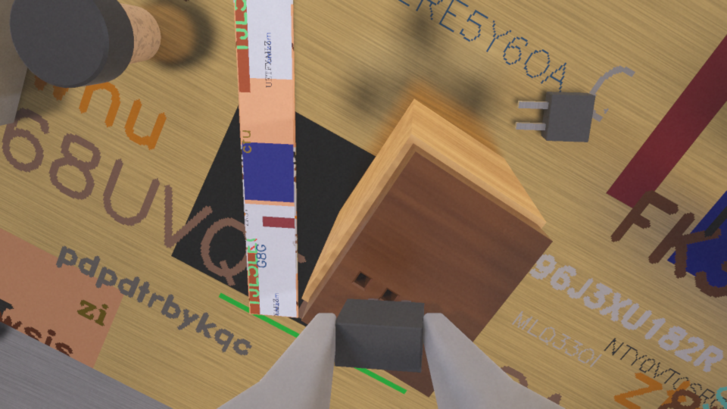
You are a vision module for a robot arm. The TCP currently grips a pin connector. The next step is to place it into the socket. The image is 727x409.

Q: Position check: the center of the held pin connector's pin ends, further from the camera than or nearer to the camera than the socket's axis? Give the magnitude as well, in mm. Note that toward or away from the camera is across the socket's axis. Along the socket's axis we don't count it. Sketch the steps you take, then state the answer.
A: Leading end at [389, 304], socket at [375, 289]
Gap along the axis ≈ 4.3 mm
Pushed straight in, it lands at [389, 296]
Its miss has a component of 6.4 px further from the camera
Scale that way ≈ 3.69 px/mm
Offset = 6.4 / 3.69 = 1.7 mm
=> further, 1.7 mm
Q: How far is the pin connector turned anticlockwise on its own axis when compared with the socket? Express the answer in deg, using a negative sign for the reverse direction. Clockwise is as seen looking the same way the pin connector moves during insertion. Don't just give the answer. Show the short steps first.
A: Across its leading end, its midline runs from [368, 303] to [411, 305]
Matched to the socket, that would run from [372, 292] to [407, 316]
So it's rolled about 33° anticlockwise
=> 33
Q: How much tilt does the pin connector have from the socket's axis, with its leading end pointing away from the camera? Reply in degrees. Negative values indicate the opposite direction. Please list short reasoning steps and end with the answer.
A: Leading end at [389, 304]
20 mm back along its center line: [380, 336]
If it were straight, that would be at [388, 347]
The difference has a component of 10.1 px nearer to the camera
At about 4.4 px/mm, that's 10.1 / 4.4 = 2.3 mm
Its rear end leans asin(2.3 / 20) = 7° that way, so its leading end points further from the camera
=> 7
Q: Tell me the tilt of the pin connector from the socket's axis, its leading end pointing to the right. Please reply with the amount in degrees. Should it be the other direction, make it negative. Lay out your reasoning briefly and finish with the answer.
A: Leading end at [389, 304]
20 mm back along its center line: [380, 336]
If it were straight, that would be at [388, 347]
The difference has a component of 8.7 px to the left
At about 4.89 px/mm, that's 8.7 / 4.89 = 1.8 mm
Its rear end leans asin(1.8 / 20) = 5° that way, so its leading end points to the right
=> 5
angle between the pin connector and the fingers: 9°
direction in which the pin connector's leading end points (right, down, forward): [0.14, -0.13, 0.98]
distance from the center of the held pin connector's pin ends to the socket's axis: 4.0 mm
